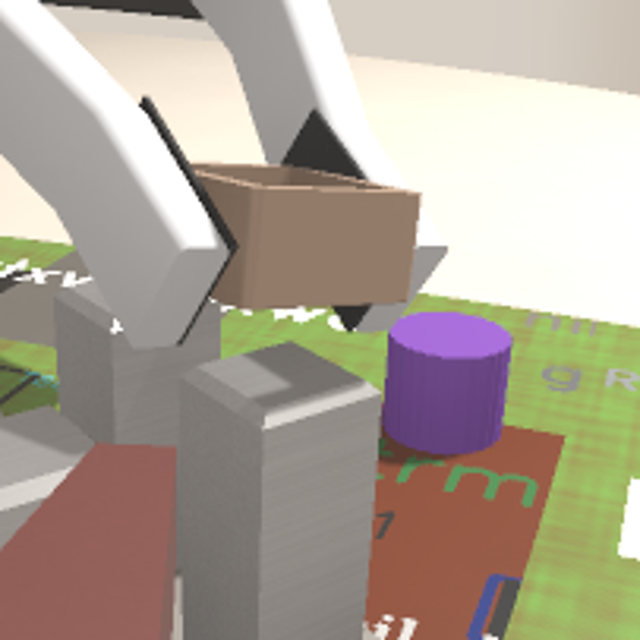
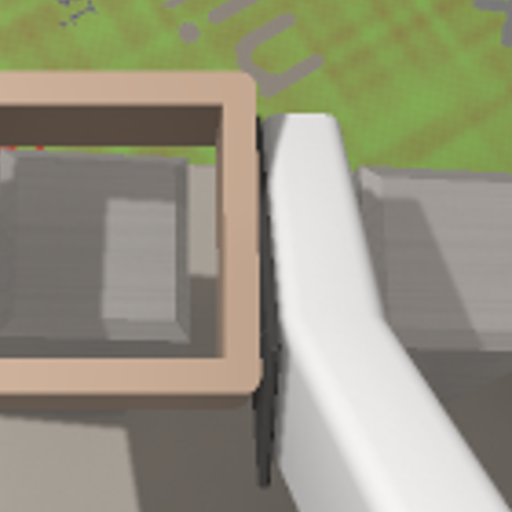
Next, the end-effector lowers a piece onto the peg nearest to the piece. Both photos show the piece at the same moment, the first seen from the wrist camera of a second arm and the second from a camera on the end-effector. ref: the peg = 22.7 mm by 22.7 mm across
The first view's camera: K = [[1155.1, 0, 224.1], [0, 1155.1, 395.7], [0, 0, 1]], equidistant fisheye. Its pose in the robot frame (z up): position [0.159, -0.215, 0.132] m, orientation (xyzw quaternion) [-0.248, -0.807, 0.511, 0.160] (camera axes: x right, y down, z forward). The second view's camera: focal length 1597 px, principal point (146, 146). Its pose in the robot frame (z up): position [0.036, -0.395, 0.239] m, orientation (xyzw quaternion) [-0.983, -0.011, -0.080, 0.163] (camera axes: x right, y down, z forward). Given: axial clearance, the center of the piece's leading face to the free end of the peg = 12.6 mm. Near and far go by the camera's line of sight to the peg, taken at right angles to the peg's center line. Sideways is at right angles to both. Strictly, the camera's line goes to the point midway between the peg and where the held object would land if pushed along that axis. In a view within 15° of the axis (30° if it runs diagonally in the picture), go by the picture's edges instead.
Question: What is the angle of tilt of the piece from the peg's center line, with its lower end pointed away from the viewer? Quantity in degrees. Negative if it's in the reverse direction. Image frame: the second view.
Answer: 8
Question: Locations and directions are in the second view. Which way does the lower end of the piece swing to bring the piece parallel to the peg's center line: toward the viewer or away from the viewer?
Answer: toward
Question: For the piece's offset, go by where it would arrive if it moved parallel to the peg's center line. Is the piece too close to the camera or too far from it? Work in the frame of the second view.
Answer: Too close
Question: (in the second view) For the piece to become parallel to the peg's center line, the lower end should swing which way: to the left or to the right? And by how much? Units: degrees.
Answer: left, 6°
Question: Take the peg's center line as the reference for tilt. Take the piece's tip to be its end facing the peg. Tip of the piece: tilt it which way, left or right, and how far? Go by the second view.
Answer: 6° to the left
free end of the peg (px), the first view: (279, 372)
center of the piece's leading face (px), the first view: (266, 283)
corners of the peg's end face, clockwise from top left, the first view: (196, 365), (291, 340), (364, 379), (266, 409)
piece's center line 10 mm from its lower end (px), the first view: (273, 220)
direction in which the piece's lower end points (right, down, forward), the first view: [-0.09, 0.96, 0.28]
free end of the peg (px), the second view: (96, 239)
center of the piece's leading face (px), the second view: (99, 259)
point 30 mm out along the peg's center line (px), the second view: (136, 159)
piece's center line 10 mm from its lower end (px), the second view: (96, 241)
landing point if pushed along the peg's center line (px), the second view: (84, 286)
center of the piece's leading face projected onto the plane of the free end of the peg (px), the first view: (264, 358)
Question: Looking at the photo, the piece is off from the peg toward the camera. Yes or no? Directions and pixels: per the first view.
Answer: No
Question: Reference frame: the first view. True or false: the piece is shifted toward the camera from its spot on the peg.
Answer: False
